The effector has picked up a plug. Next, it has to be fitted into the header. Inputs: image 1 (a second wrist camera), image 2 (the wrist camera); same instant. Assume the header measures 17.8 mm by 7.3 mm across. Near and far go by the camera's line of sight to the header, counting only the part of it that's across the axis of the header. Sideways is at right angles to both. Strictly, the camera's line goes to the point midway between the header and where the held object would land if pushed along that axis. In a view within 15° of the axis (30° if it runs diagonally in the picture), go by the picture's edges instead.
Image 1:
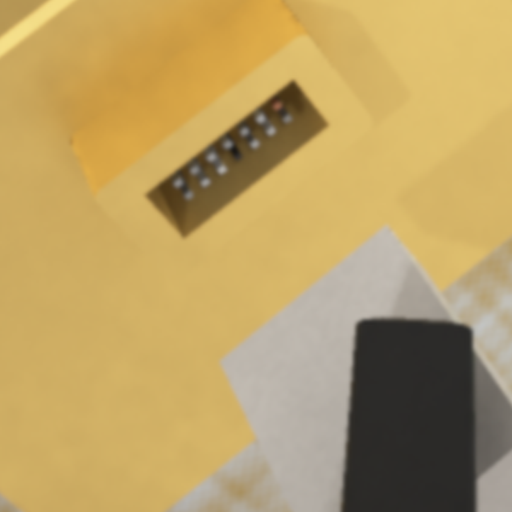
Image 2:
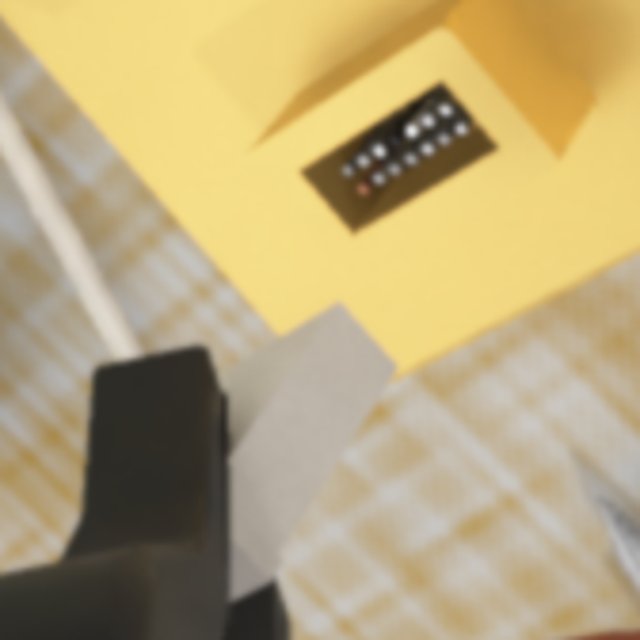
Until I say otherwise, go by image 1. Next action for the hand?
Shift the plug 0.0005 m right and 0.0034 m farther from the camera. Then push it straight in.
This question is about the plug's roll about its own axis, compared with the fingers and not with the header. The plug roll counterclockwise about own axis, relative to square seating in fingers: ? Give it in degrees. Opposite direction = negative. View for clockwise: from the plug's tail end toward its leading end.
32
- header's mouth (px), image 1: (238,159)
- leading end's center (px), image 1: (322,311)
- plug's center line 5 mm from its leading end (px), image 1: (346,353)
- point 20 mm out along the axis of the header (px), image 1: (317,291)
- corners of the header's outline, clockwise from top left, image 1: (144,195), (293,78), (329,125), (184,238)
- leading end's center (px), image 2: (296,375)
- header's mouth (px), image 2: (396,160)
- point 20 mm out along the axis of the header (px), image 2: (296,298)
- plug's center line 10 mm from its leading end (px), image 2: (238,458)
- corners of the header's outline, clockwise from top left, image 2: (297,171), (442,79), (500,148), (353,235)
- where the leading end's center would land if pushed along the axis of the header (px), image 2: (424,191)
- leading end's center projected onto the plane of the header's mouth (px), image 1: (219,138)
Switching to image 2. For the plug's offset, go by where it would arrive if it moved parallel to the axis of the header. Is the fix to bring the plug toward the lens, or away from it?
Toward the lens, 1.0 mm.
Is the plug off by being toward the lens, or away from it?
Away from the lens, 1.0 mm.
